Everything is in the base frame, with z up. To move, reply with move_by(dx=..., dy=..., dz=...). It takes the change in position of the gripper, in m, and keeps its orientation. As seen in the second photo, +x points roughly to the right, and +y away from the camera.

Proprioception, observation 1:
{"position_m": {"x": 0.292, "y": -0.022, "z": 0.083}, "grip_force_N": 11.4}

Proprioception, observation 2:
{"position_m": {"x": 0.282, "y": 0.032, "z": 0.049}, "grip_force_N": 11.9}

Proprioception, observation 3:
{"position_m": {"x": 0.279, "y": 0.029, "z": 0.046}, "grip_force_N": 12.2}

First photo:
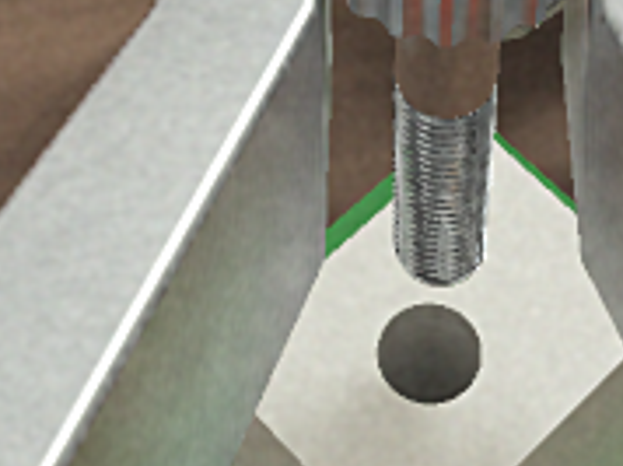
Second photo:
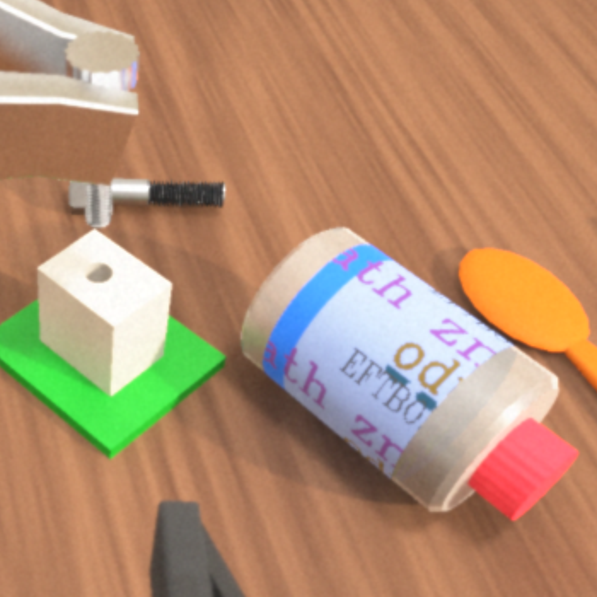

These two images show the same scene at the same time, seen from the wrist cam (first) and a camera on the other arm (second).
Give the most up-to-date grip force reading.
12.2 N
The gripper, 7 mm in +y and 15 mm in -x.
move_by(dx=-0.015, dy=0.007, dz=0.000)
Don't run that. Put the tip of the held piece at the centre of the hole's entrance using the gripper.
move_by(dx=0.000, dy=0.000, dz=-0.017)
